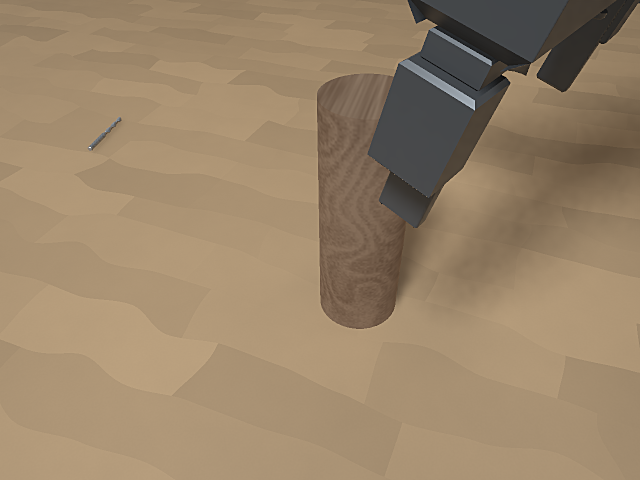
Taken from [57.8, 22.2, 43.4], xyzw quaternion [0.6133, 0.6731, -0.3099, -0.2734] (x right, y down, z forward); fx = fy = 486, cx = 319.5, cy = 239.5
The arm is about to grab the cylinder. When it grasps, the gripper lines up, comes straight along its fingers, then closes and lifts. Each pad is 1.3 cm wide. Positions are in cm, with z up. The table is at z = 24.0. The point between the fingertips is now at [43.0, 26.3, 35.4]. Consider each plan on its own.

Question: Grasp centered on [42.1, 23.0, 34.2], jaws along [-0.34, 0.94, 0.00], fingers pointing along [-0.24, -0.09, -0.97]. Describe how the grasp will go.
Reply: A finger catches its edge, and pushes it aside.

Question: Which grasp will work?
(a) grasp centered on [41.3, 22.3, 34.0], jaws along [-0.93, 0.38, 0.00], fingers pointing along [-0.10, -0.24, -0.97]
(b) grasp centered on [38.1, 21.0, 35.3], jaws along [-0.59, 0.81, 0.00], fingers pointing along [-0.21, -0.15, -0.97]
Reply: (a)
